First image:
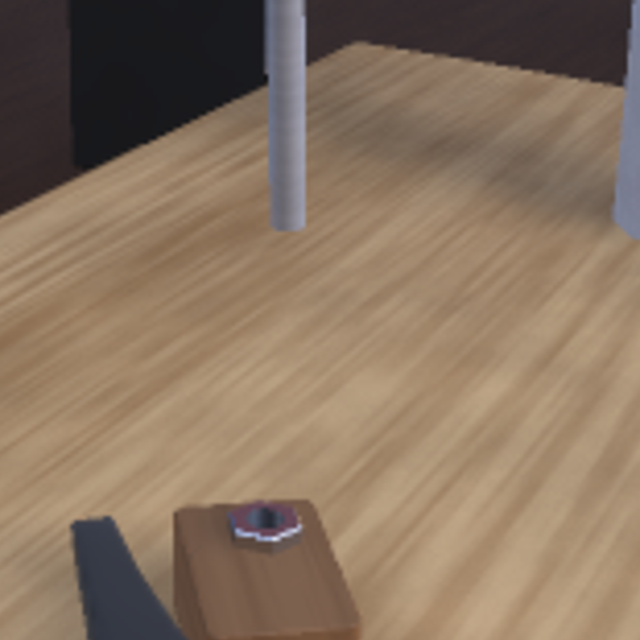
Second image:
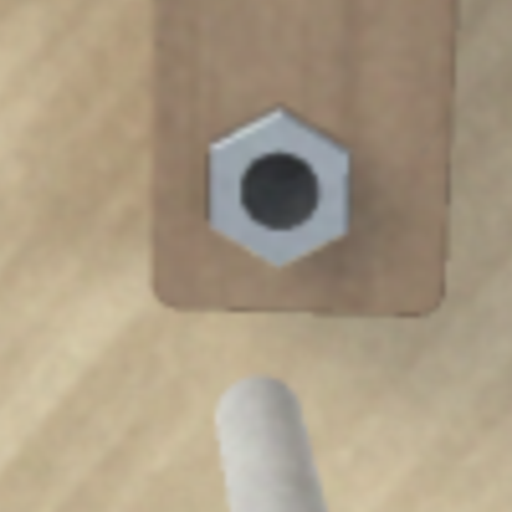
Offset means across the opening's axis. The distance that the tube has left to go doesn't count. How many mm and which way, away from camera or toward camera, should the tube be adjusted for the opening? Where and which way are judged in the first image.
3.1 mm toward the camera.
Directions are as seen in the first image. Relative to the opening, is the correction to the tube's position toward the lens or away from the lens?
Toward the lens
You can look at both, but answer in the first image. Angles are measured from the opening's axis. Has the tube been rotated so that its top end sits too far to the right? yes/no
no
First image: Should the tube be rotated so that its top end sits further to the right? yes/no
yes
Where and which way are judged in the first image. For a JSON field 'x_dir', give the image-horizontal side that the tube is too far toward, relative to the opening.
right
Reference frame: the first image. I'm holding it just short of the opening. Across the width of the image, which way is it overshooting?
To the right.
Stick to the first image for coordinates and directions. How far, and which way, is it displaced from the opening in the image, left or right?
2.5 mm right
